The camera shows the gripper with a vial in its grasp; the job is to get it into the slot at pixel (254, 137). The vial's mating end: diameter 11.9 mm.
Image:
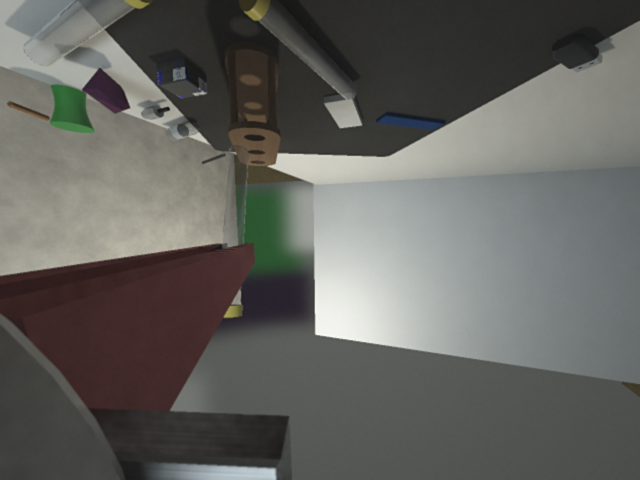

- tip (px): [239, 149]
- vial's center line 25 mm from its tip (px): [236, 186]
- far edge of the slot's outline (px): [254, 141]
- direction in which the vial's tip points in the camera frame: [-0.01, -0.98, 0.20]
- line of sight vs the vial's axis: 59°
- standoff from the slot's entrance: 12.5 mm
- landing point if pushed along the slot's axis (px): [238, 129]
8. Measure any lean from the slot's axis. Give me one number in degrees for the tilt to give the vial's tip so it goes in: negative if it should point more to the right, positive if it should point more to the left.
+5°
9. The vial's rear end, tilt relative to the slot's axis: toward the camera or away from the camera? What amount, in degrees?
toward, 16°
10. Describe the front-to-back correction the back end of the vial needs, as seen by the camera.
Leaning away from the camera
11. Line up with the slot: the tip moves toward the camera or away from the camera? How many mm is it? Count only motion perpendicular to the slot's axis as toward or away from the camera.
away, 13.6 mm
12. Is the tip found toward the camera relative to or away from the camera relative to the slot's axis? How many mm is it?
toward, 13.6 mm
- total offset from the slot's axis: 17.1 mm
